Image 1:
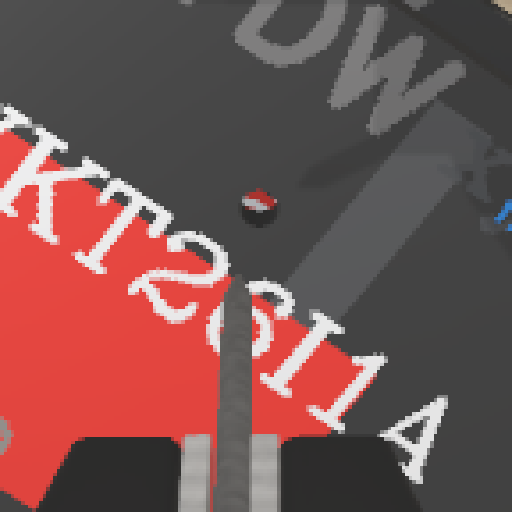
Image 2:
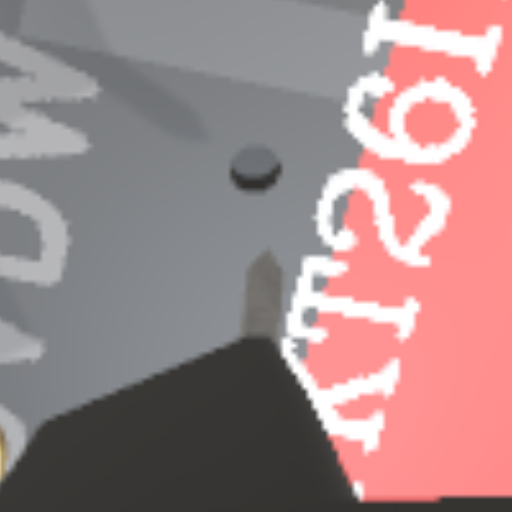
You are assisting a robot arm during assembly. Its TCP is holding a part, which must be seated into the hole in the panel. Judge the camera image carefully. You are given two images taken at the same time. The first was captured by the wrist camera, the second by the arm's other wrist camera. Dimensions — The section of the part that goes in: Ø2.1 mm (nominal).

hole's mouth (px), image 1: [259, 208]
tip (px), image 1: [238, 275]
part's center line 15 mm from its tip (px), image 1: [235, 401]
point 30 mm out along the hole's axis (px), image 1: [253, 493]
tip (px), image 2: [267, 251]
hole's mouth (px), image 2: [254, 169]
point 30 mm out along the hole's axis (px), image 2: [273, 414]
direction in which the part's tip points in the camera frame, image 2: [0.11, -0.50, 0.86]
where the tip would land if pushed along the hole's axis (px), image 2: [262, 189]
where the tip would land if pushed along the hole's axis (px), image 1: [241, 207]
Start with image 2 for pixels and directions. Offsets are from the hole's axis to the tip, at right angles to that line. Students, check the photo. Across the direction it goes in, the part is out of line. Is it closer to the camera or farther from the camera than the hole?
Farther
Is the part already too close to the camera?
No
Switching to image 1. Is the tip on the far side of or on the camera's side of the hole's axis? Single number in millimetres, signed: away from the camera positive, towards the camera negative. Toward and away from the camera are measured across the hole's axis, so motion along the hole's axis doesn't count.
-0.1
